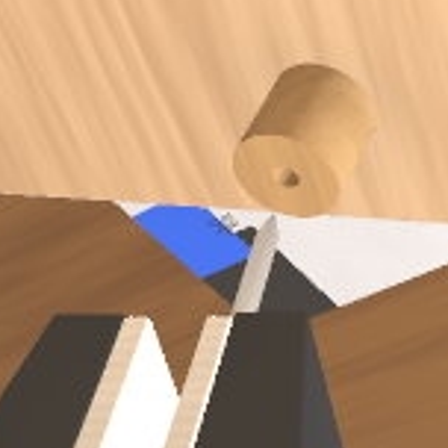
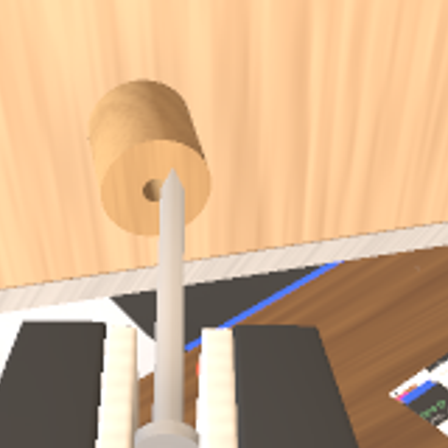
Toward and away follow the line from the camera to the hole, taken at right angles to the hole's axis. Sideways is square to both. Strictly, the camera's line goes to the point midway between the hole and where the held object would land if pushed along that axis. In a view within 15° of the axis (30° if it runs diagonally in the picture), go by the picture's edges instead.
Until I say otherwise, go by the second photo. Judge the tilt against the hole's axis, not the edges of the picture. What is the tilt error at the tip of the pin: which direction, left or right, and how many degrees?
Right, 11°
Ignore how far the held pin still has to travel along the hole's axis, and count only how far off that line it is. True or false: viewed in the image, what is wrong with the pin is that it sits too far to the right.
True
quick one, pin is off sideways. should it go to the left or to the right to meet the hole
to the left
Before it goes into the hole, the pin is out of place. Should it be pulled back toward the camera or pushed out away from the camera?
Pushed out
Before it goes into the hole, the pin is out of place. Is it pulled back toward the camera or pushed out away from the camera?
Pulled back
